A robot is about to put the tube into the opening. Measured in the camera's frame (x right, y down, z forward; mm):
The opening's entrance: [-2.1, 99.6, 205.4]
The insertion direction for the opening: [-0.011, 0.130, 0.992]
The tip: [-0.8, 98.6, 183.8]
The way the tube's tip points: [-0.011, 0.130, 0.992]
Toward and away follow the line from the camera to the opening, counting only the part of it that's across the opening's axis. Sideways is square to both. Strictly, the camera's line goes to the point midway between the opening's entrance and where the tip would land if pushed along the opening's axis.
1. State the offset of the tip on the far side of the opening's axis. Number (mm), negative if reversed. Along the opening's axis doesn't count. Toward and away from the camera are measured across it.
2

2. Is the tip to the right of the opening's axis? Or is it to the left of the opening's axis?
Right

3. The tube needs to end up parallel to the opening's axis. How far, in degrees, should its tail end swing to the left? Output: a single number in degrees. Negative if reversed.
0
